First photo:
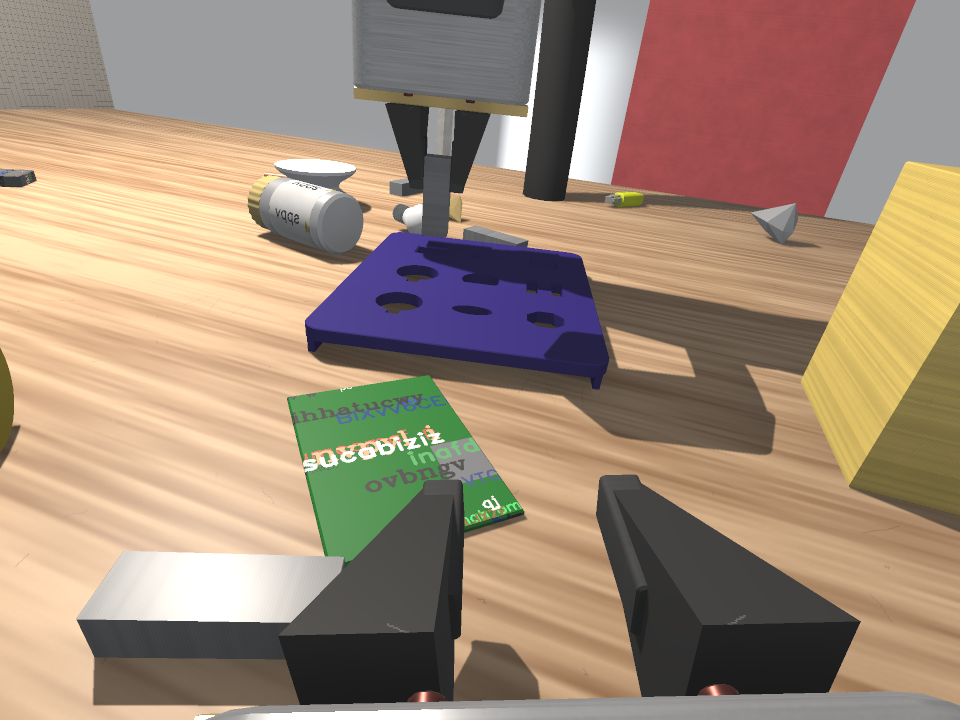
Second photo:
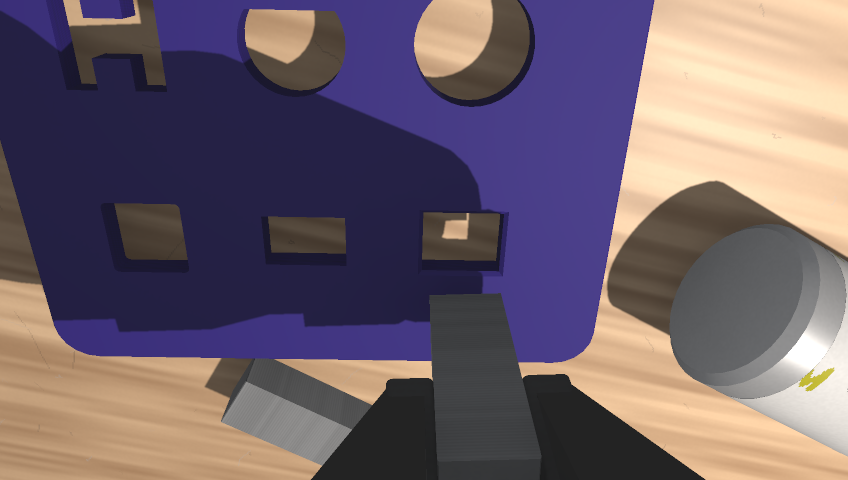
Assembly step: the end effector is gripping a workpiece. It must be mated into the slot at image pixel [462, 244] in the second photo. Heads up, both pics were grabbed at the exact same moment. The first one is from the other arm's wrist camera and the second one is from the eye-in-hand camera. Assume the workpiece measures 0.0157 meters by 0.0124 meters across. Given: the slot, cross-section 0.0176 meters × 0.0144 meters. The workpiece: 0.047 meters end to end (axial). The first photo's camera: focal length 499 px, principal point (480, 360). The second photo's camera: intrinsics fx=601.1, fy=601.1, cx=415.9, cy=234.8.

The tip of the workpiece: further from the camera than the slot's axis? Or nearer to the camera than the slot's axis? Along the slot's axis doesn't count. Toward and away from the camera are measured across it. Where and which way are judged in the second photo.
further

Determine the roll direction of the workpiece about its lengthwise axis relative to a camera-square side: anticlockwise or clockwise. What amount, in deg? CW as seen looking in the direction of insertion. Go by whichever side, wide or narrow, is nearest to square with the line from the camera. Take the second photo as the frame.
clockwise, 6.8°

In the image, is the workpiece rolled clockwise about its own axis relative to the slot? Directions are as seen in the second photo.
no

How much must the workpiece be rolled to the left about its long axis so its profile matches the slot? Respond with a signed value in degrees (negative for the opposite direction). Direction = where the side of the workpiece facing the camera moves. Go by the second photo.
-3.0
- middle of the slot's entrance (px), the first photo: (431, 250)
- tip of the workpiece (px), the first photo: (434, 234)
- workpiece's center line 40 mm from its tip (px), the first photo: (438, 168)
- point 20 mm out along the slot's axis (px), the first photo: (433, 217)
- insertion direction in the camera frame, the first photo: [-0.10, 0.87, 0.48]
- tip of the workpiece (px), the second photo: (464, 317)
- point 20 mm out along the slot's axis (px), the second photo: (469, 291)
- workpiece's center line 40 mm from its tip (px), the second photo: (483, 453)
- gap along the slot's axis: 6 mm
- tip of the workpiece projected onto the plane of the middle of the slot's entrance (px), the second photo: (462, 302)
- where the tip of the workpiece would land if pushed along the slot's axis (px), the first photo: (434, 243)
